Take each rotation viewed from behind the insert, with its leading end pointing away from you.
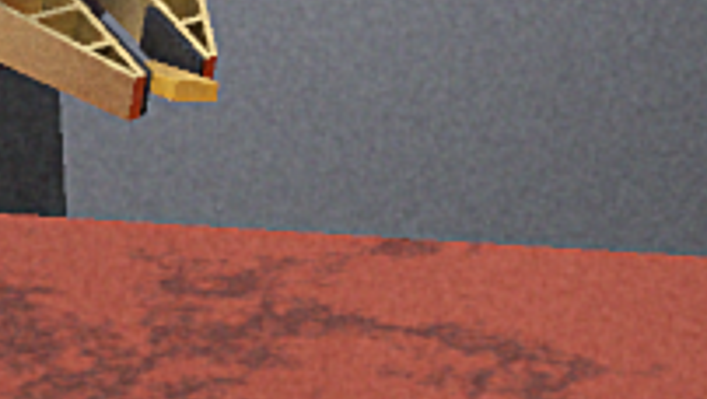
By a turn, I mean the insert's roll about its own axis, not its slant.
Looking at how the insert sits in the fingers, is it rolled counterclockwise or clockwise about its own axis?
Counterclockwise

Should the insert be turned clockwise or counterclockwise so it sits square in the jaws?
Clockwise
